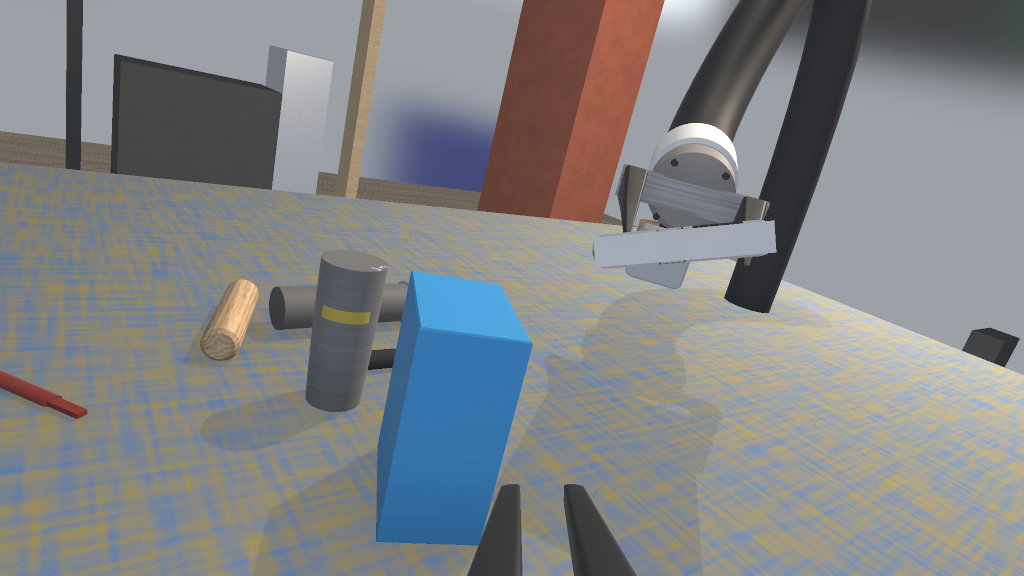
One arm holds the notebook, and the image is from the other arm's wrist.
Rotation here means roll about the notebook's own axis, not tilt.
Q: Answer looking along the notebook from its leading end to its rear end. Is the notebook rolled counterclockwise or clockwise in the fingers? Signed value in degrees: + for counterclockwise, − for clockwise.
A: 21.4

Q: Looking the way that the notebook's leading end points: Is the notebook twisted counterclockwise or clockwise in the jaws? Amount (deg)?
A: clockwise, 21.4 degrees

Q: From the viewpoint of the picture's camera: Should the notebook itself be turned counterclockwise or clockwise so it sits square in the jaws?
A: clockwise
